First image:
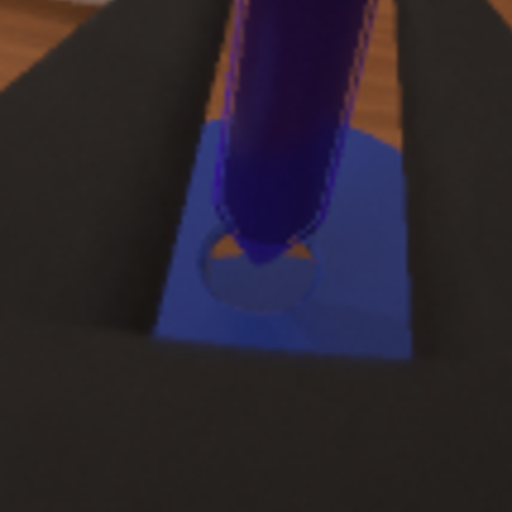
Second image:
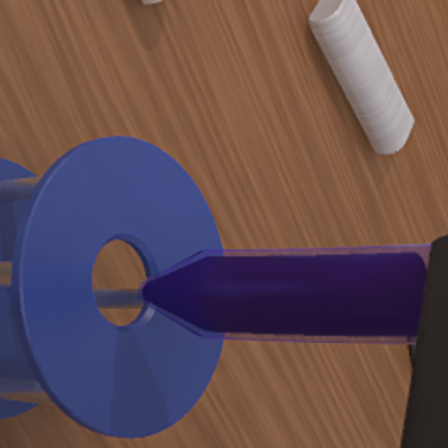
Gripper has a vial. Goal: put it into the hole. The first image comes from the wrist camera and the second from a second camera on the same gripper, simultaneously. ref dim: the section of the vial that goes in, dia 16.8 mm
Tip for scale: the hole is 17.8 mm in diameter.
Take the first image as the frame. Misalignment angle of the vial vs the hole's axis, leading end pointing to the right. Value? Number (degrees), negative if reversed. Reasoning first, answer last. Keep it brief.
Leading end at (259,254)
50 mm back along its center line: (301,32)
If it were straight, that would be at (274,31)
The difference has a component of 27.0 px to the right
At about 8.11 px/mm, that's 27.0 / 8.11 = 3.3 mm
Its rear end leans asin(3.3 / 50) = 4° that way, so its leading end points to the left
Final answer: -4
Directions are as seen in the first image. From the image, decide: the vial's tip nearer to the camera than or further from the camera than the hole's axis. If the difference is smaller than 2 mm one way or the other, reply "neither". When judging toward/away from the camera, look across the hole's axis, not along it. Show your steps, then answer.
The first image: leading end at (259,254), hole at (260,262)
The second image: leading end at (144,291), hole at (127,282)
Let g be the gap along the axis, d the offset away from the first image's camera, and s the offset to the right in the first image
s ≈ -0.2 mm
In the first image it looks 1.2 mm out along the axis: 0.55 g + 0.84 d = 1.2
In the second image it looks 1.9 mm across the axis (down is positive): -0.69 d + 0.73 s = 1.9
Solving: g = 6.7 mm, d = -3.0 mm
Final answer: nearer
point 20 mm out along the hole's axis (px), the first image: (265,189)
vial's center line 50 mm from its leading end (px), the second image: (376,295)
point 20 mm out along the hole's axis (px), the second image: (204,280)
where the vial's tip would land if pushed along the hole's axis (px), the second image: (119,292)
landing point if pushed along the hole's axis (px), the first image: (257,277)
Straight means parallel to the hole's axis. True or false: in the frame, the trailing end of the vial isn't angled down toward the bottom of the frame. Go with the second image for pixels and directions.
False
